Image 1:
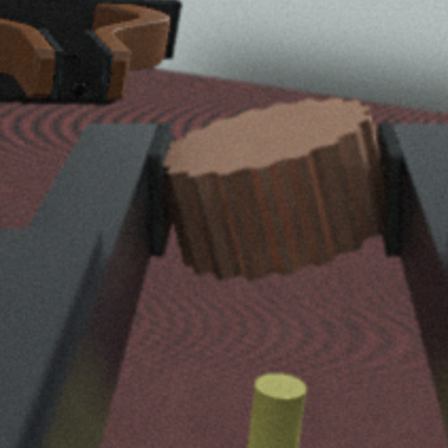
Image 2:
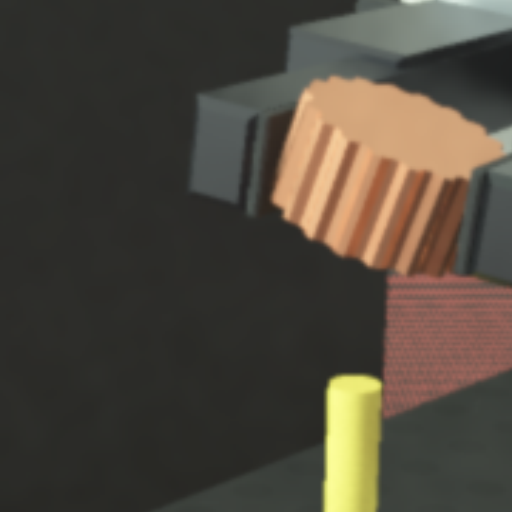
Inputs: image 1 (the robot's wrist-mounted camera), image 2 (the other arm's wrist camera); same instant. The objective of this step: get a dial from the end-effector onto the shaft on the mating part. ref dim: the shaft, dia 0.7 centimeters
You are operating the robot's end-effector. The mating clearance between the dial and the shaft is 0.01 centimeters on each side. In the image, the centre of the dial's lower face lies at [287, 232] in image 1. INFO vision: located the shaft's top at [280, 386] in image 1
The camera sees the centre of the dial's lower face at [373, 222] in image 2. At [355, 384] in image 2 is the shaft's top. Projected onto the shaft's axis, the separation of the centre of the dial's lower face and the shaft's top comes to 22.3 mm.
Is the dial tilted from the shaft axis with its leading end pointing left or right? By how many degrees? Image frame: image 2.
18° left
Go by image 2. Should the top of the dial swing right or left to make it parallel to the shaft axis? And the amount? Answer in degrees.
18° left
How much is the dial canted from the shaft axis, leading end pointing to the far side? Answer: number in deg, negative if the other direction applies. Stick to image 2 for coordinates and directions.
9
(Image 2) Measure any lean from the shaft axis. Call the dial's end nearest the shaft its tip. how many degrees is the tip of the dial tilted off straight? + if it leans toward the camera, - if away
-9°
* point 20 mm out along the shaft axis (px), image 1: [298, 250]
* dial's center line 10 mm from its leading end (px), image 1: [269, 160]
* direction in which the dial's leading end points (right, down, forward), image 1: [0.23, 0.95, 0.23]
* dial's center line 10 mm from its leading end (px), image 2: [400, 152]
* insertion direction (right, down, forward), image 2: [-0.03, 0.92, 0.40]
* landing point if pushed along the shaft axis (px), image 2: [367, 386]
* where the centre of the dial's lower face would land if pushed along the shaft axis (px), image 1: [268, 385]
